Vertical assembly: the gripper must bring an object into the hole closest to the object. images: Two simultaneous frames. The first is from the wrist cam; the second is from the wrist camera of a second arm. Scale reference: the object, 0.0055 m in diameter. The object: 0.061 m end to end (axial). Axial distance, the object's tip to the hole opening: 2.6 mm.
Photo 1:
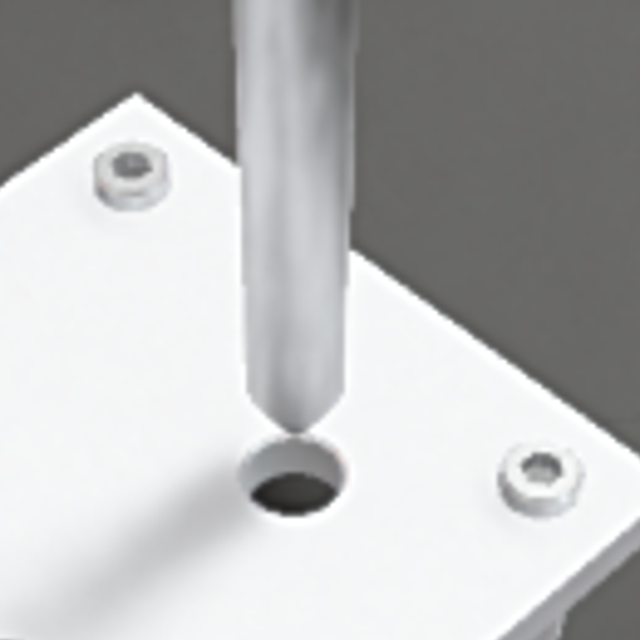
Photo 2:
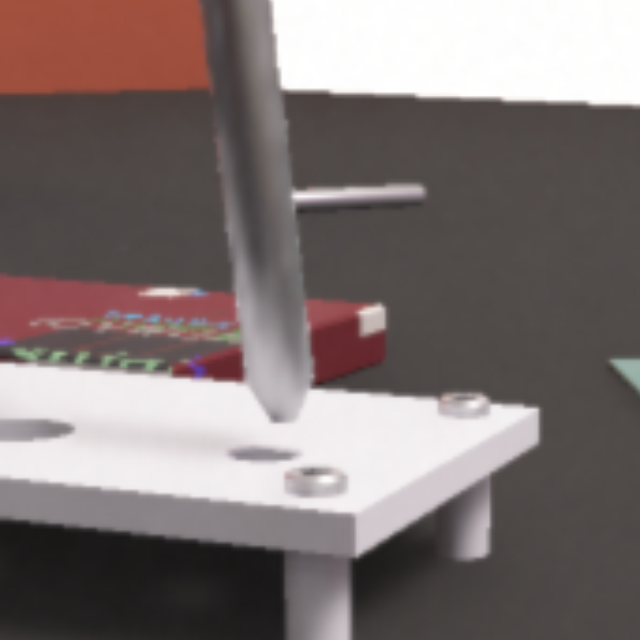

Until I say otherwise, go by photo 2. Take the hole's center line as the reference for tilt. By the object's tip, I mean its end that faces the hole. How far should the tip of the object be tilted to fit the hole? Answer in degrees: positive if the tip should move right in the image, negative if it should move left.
-5°
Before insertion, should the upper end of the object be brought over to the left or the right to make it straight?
right
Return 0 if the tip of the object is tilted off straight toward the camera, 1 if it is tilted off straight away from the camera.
1
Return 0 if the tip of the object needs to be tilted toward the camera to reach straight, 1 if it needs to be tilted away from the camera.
0
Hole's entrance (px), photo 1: (294, 474)
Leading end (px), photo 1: (295, 418)
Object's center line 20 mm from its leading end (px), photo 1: (295, 171)
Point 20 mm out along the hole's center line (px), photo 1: (294, 207)
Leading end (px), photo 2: (284, 420)
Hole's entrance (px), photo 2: (264, 453)
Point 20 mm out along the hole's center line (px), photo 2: (258, 201)
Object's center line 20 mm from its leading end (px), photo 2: (255, 168)
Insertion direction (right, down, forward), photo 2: [-0.02, 0.93, 0.36]
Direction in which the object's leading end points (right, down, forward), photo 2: [0.07, 0.92, 0.40]
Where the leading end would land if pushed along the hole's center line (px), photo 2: (285, 452)
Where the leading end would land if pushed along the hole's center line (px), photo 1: (295, 449)
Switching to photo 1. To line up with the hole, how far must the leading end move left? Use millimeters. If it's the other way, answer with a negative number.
0.1
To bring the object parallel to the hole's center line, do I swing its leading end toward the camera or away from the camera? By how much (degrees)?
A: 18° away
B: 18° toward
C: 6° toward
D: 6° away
C
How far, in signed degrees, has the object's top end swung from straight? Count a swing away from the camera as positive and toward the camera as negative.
-6°
